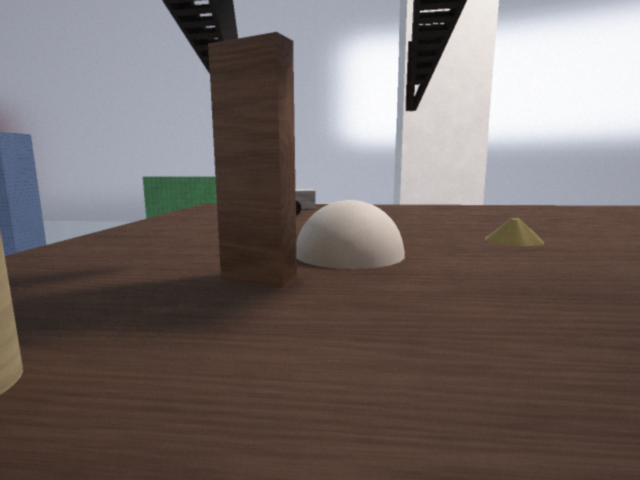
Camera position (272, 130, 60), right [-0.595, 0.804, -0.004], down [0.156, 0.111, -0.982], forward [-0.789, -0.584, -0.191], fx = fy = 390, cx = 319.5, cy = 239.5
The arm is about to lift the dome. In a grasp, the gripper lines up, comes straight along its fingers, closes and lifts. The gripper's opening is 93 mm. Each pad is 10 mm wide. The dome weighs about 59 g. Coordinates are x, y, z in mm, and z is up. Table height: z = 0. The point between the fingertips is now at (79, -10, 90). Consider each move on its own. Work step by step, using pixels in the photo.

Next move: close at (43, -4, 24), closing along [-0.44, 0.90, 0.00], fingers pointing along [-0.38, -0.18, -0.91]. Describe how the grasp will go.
Open fingertips: (295, 215) and (433, 218)
Their height above the table: 24 mm
Way in: clear.
The fingers overlap it by 16 mm from their tips.
They meet a corner or a slope.
That's too steep for friction to hold.
Answer: It slips out of the fingers as they lift.

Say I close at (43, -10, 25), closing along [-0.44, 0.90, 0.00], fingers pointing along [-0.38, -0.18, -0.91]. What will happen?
Open fingertips: (288, 213) and (423, 216)
Their height above the table: 25 mm
Way in: clear.
The fingers overlap it by 14 mm from their tips.
They meet a corner or a slope.
That's too steep for friction to hold.
Answer: It slips out of the fingers as they lift.
